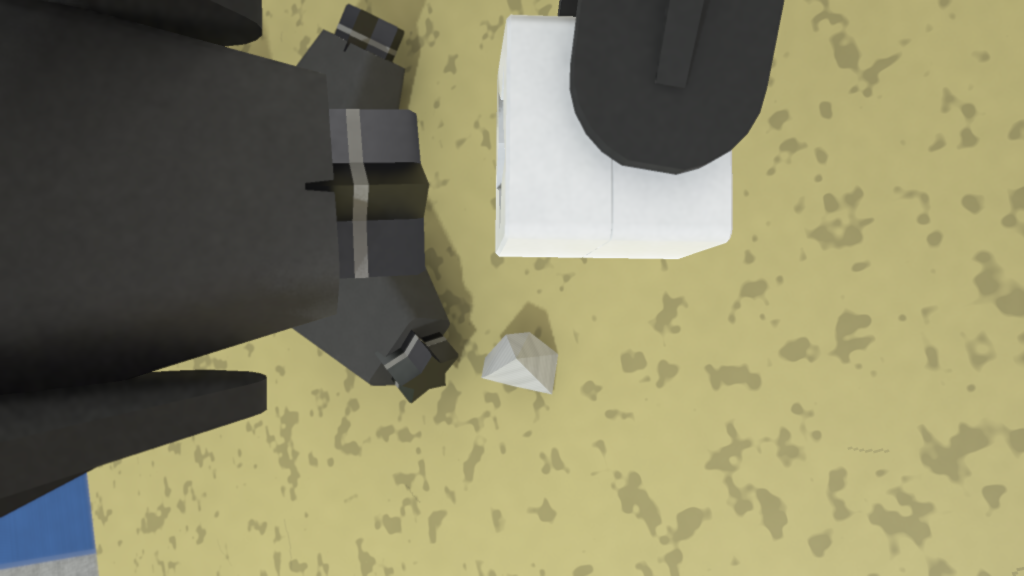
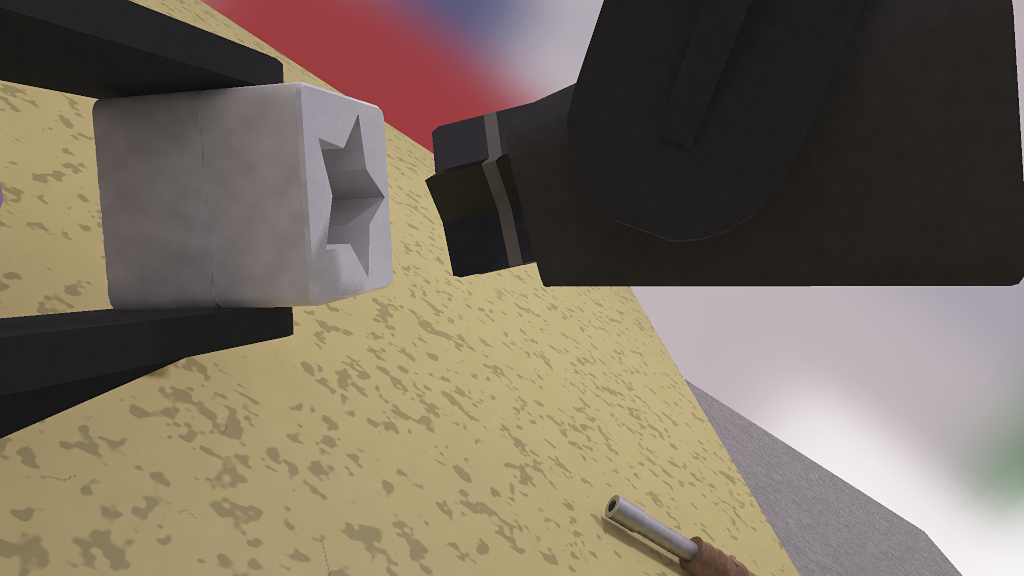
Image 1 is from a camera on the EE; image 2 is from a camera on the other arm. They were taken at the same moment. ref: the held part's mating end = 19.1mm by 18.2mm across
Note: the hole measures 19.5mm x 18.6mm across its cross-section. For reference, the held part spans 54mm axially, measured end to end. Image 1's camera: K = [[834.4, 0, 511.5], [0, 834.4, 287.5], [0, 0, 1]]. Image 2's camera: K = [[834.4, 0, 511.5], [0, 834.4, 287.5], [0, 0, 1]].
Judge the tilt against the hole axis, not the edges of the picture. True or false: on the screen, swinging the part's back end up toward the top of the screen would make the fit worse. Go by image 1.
False

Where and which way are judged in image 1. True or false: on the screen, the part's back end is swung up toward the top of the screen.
False

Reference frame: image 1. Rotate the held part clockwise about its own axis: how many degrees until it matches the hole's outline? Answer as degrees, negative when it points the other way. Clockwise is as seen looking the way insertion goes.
16

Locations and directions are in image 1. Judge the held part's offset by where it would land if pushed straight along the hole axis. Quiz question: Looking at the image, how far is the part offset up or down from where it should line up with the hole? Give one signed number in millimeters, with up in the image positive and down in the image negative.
-5.8 mm

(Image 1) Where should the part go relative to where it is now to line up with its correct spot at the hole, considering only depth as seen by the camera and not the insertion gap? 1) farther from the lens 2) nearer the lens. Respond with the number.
2

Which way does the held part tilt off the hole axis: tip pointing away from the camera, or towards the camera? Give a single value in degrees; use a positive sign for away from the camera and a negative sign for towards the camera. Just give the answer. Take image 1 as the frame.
11

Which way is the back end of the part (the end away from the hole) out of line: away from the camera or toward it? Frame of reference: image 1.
Toward it
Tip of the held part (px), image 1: (417, 195)
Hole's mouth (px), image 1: (500, 147)
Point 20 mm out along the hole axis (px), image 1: (328, 143)
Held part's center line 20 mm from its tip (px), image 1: (241, 199)
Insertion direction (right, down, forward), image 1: [1.00, 0.01, 0.06]
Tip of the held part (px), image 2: (449, 210)
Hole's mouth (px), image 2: (352, 196)
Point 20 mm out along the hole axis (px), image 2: (523, 187)
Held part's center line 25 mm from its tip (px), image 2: (657, 161)
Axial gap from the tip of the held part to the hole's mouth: 9.8 mm
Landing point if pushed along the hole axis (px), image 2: (372, 214)
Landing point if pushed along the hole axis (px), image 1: (499, 196)

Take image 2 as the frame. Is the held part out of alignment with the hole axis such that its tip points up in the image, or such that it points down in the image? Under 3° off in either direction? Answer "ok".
Down

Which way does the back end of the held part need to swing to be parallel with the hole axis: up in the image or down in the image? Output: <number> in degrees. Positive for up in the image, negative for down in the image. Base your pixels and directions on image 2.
-10
